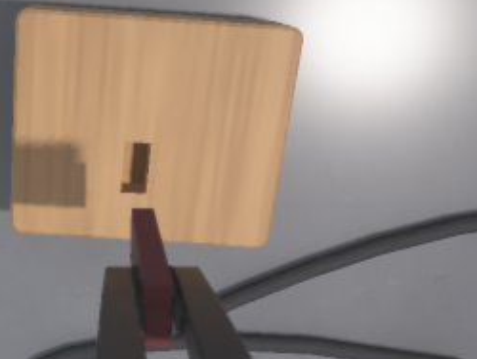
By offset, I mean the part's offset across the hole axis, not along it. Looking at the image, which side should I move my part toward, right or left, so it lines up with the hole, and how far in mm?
Right, 2.2 mm
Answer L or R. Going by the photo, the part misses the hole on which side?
L
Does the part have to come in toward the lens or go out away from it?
in
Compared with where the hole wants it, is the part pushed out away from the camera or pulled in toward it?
Pushed out
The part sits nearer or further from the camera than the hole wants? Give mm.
Further, 7.3 mm.
